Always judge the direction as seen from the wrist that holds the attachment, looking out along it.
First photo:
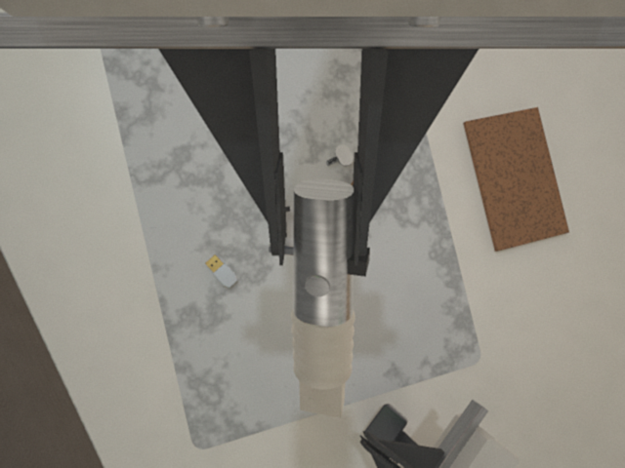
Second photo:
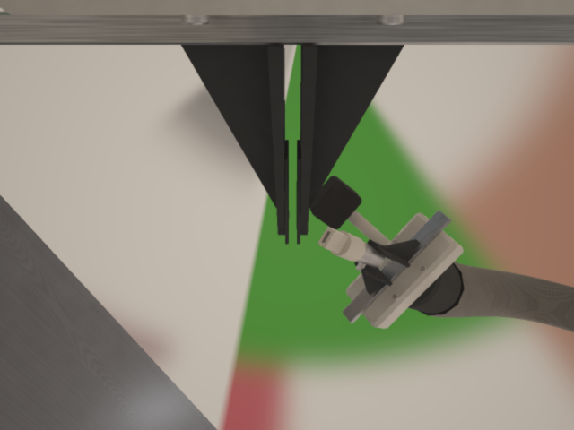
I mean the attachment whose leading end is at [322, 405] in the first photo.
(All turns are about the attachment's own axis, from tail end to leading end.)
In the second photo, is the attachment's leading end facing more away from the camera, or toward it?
Toward
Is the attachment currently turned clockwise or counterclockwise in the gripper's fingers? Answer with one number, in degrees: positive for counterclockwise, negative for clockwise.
-13
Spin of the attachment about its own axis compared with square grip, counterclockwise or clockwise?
Clockwise
